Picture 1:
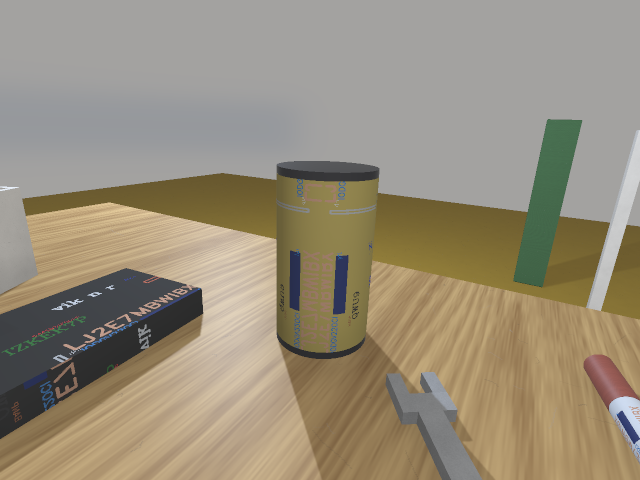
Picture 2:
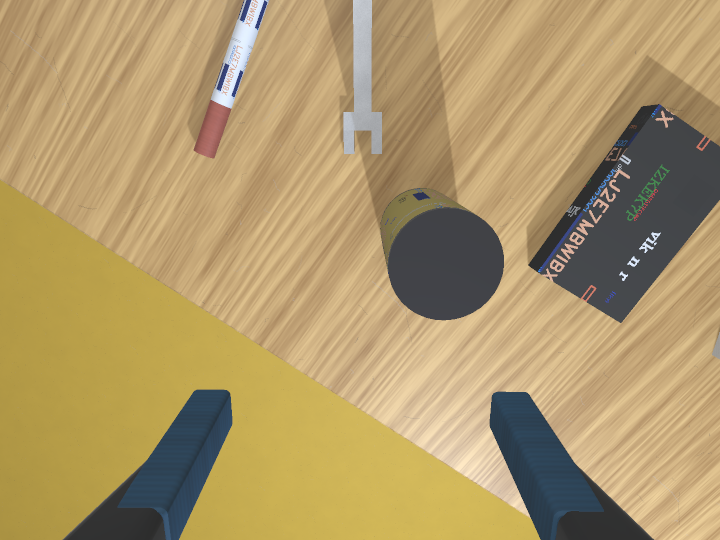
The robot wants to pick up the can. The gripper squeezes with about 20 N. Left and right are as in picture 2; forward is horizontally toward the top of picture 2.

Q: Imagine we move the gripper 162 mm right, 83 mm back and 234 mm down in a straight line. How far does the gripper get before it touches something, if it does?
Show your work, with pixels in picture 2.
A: Path of the gripper's tip: (360, 408) to (568, 338)
Height above the table: 274 mm to 40 mm
Nothing is in the way.
Answer: All the way
